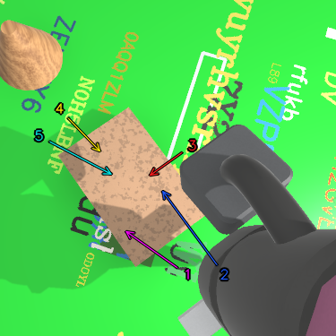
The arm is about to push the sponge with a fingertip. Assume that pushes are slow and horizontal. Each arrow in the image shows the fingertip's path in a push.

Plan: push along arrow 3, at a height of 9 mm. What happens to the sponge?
It slides along with almost no turn.
